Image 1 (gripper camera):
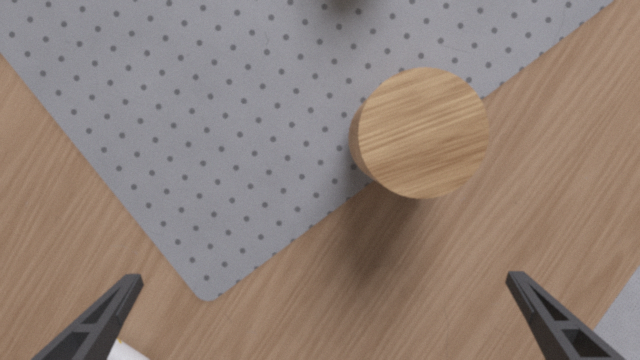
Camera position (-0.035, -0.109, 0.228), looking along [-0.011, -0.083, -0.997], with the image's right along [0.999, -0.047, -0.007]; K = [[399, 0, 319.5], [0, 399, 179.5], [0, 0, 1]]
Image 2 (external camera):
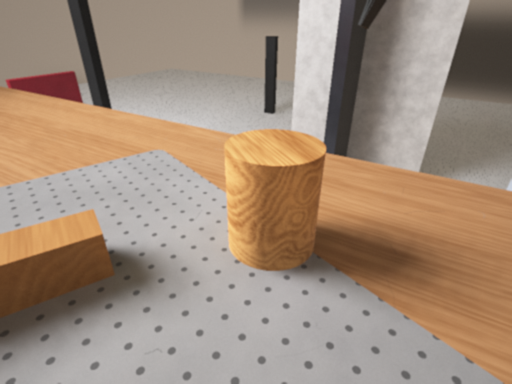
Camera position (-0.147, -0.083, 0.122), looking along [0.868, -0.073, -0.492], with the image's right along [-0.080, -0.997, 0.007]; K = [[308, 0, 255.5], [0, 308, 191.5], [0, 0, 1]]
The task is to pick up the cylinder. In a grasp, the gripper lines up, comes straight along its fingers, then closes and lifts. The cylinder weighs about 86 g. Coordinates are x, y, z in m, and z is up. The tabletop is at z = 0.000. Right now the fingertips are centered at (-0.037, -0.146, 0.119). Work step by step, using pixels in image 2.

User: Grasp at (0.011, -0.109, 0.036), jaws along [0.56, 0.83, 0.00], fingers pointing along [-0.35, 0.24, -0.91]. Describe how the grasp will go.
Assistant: Open fingertips: (207, 168) and (366, 210)
Their height above the table: 0.036 m
Way in: clear.
The fingers overlap it by 0.032 m from their tips.
Width at the pads: 0.052 m
Once gripped, the pads press on it about 5° from head-on.
Weight: about 86 g
Center of mass: (272, 197)
The pads can hold that.
Answer: It's held firmly, and lifts cleanly.
